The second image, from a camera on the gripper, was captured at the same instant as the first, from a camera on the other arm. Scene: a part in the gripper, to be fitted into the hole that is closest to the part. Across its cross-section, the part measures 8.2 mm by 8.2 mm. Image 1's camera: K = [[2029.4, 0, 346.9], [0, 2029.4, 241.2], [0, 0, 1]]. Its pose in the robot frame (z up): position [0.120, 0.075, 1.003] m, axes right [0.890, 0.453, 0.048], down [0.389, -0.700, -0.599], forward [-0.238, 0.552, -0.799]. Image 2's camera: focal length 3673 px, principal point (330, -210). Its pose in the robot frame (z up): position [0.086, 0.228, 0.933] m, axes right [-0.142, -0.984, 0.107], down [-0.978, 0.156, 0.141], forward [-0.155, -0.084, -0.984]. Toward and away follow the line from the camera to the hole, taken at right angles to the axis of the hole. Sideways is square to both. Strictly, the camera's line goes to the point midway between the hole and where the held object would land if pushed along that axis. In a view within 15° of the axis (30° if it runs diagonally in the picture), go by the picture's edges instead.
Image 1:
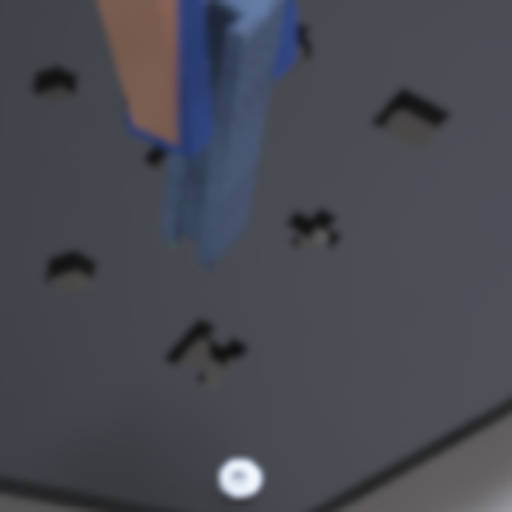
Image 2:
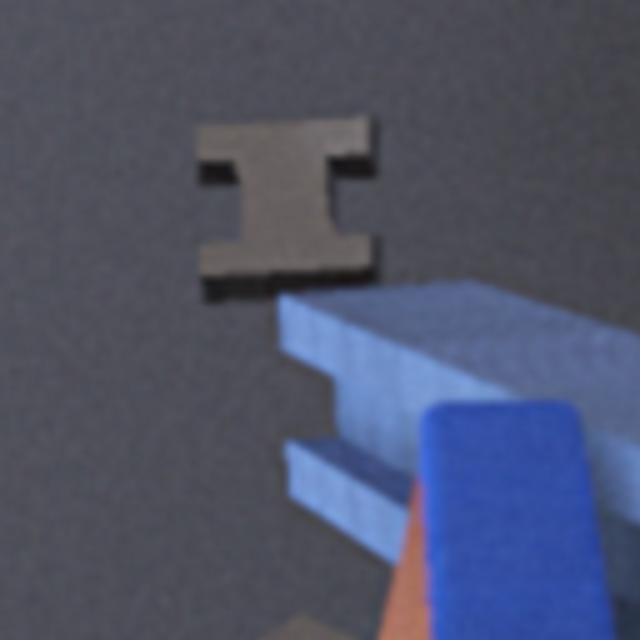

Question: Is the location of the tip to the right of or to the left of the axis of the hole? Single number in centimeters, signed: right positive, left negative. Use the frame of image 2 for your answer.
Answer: +0.1

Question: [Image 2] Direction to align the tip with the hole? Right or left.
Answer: Left

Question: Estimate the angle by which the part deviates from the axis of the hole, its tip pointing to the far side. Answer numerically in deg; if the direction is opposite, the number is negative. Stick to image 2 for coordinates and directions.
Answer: +7

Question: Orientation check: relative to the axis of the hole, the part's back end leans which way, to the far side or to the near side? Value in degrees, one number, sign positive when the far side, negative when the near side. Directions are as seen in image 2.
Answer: -7

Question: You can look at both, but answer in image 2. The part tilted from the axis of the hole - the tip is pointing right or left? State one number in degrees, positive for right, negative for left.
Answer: -10

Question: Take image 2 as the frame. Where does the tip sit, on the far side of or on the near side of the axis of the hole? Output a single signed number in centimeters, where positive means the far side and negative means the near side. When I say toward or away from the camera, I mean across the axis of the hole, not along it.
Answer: 0.0

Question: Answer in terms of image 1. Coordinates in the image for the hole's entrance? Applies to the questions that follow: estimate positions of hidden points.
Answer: (206, 352)

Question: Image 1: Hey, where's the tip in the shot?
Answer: (203, 233)

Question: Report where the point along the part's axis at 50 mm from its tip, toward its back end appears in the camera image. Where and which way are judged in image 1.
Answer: (228, 44)

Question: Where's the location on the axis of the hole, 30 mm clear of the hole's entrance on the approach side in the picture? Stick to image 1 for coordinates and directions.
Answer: (204, 228)

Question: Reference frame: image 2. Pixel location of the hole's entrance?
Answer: (290, 211)

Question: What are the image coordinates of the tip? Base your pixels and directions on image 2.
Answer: (377, 385)

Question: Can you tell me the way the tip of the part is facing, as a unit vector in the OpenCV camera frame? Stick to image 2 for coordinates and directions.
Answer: [-0.23, 0.04, 0.97]

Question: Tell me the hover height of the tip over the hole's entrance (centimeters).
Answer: 3.0 cm

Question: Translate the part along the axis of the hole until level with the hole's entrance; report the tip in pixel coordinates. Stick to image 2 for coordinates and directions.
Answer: (305, 203)

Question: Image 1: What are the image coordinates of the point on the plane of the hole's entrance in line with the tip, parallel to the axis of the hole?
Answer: (205, 357)
